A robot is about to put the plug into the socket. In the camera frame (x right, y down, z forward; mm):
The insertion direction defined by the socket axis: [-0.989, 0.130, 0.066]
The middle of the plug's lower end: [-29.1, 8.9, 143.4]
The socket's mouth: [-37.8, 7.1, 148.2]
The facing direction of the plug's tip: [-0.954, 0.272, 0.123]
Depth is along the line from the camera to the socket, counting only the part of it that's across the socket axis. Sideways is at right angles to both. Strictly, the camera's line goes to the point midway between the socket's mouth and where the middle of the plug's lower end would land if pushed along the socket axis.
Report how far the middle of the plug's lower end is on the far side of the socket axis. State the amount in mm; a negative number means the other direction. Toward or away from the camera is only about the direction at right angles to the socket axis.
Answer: -4

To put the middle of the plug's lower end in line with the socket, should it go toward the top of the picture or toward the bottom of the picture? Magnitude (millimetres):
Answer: 3 mm up

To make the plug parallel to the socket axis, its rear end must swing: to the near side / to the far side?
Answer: far side

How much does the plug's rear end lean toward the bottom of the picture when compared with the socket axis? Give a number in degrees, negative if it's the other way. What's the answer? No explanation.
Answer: -8
